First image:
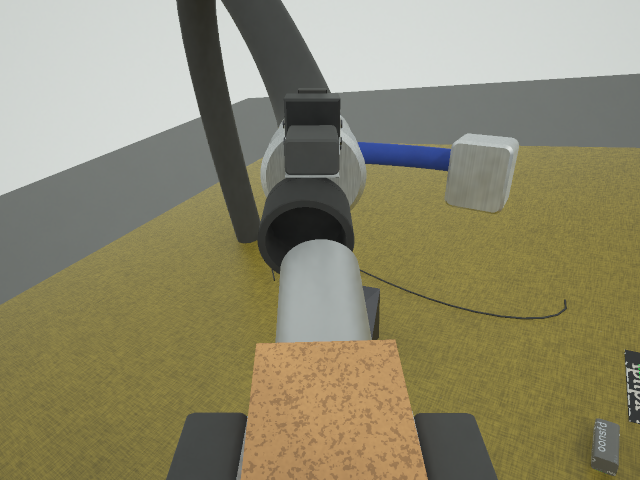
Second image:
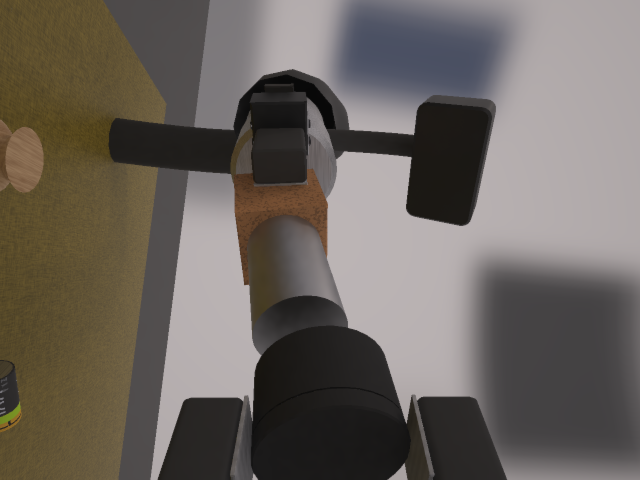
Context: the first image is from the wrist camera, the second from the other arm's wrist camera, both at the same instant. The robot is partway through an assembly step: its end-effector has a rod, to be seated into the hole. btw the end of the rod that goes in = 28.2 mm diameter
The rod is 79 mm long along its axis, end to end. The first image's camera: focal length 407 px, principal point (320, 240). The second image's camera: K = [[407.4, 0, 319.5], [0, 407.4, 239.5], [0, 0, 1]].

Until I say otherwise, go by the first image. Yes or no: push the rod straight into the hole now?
No. Swing the rod's rear end 4° nearer to the camera, pivoting on its tip. Shift the rod 5.2 mm to the left and 4.6 mm nearer to the camera. Then guide it straight in.
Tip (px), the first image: (319, 271)
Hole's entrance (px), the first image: (306, 243)
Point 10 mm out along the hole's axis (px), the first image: (305, 258)
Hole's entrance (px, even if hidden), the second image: (321, 373)
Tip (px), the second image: (301, 332)
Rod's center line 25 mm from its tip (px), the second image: (290, 279)
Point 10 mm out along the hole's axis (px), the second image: (317, 346)
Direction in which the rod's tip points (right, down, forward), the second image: [0.18, 0.54, -0.82]
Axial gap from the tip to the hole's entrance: 11.2 mm
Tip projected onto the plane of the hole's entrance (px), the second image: (303, 362)
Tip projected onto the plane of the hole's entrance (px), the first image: (319, 253)
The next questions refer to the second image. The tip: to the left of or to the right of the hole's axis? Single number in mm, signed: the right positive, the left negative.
-4.4
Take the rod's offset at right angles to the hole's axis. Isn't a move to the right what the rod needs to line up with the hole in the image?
Yes
